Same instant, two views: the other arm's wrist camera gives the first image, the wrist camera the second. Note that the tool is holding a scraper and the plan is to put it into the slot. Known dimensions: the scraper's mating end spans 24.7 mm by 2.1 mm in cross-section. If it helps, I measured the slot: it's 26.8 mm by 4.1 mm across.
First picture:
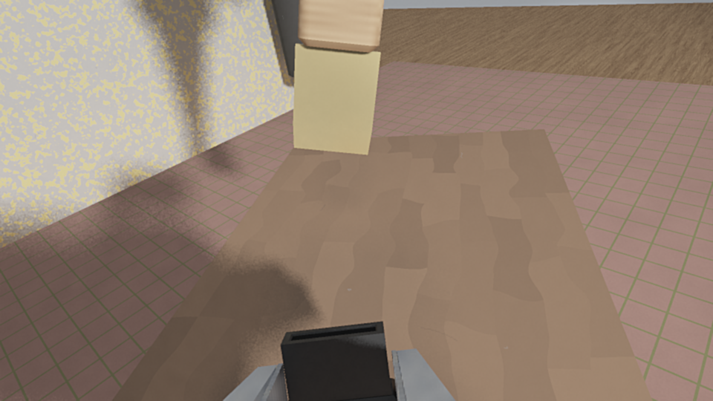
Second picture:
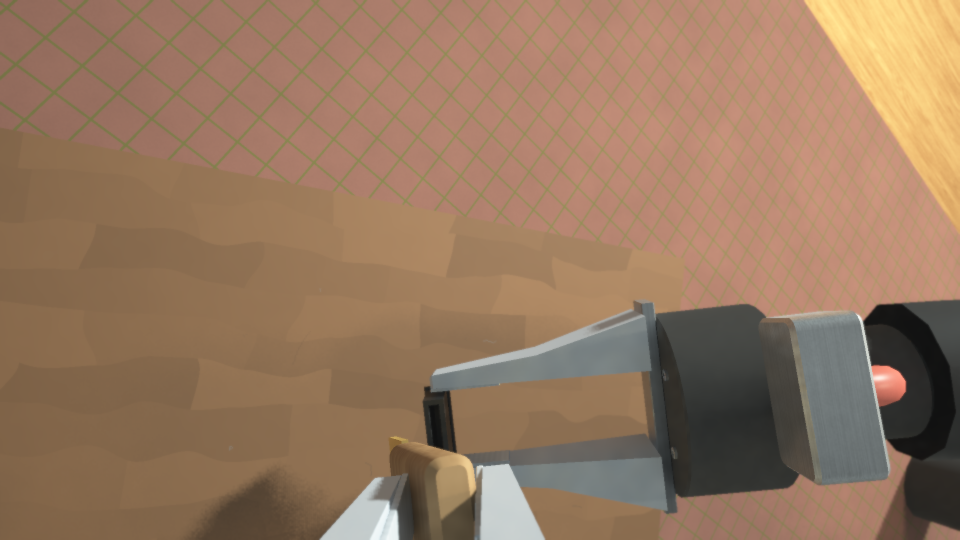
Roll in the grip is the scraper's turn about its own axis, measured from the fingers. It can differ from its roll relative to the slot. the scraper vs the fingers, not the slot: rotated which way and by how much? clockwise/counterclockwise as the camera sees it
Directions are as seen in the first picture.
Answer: counterclockwise, 2°
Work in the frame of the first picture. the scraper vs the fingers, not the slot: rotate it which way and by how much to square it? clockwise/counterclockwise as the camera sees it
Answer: clockwise, 2°
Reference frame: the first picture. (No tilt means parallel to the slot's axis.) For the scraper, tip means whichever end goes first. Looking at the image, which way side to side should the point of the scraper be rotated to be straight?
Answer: Right
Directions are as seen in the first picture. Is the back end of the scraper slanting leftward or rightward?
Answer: It slants rightward.
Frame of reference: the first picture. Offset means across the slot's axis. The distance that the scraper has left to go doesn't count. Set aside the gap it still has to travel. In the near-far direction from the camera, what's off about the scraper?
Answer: It's too far from the camera.
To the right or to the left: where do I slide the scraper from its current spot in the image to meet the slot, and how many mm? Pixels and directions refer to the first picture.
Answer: To the left, 6.9 mm
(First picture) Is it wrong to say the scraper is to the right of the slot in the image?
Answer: No
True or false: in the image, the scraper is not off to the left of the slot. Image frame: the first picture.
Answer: True
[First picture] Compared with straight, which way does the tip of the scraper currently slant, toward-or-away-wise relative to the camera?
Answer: Away from the camera
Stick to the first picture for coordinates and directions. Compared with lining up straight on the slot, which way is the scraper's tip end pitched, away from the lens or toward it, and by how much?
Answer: Away from the lens, 21°
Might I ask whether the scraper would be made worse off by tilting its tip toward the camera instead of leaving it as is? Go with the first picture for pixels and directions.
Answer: No
